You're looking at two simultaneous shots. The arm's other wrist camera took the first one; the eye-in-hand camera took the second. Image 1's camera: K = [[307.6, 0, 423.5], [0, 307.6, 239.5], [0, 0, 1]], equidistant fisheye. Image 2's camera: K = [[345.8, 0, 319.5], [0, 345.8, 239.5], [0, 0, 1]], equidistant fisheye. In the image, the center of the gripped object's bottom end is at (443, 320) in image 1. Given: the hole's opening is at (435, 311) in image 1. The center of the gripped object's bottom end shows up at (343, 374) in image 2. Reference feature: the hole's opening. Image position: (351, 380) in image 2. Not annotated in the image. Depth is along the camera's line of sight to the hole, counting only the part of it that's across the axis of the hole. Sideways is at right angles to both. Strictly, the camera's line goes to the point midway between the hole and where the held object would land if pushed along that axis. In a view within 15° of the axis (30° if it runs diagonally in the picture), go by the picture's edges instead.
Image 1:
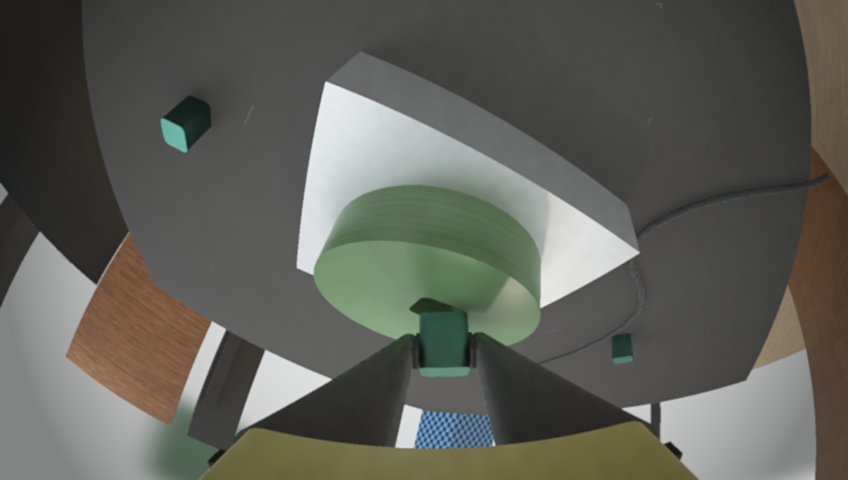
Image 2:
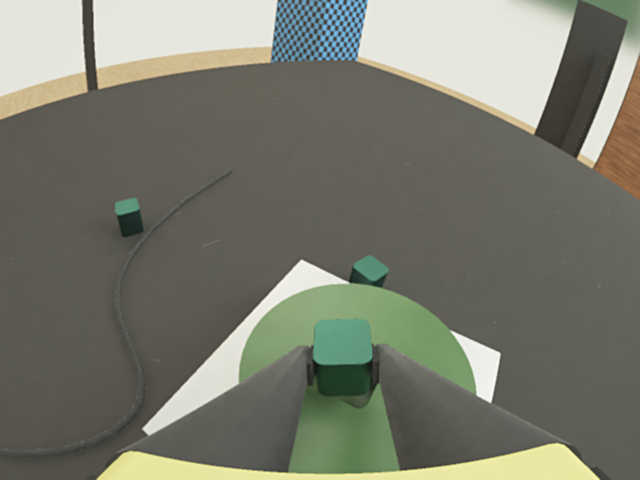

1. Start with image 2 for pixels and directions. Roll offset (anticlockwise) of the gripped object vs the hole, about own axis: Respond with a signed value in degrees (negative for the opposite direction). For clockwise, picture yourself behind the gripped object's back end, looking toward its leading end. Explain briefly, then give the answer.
Across its leading end, its midline runs from (317, 374) to (368, 373)
Matched to the hole, that would run from (320, 365) to (365, 383)
So it's rolled about 27° anticlockwise
Answer: 27
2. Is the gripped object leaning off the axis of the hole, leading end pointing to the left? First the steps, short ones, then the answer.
Leading end at (343, 374)
20 mm back along its center line: (342, 348)
If it were straight, that would be at (352, 350)
The difference has a component of 10.2 px to the left
At about 2.55 px/mm, that's 10.2 / 2.55 = 4.0 mm
Its back end leans asin(4.0 / 20) = 12° that way, so its leading end points to the right
Answer: No
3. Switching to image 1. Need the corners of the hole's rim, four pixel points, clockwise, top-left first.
(406, 310), (423, 295), (467, 311), (445, 324)
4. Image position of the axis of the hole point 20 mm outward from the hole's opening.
(427, 350)
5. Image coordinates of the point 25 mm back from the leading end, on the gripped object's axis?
(444, 371)
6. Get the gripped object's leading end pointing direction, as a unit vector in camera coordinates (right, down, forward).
[0.01, -0.82, 0.58]
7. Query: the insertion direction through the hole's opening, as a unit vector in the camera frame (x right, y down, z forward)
[0.21, -0.78, 0.59]
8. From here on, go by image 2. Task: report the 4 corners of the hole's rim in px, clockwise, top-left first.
(340, 351), (383, 373), (363, 411), (317, 387)
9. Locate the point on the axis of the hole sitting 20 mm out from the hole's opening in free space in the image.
(361, 358)
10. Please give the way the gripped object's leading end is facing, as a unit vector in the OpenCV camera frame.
[0.06, 0.80, 0.60]
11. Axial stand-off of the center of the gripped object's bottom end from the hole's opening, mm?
3.6 mm
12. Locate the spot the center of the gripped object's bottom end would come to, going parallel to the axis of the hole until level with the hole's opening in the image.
(341, 378)
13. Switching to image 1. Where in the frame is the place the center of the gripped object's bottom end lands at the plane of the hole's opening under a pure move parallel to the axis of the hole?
(445, 313)
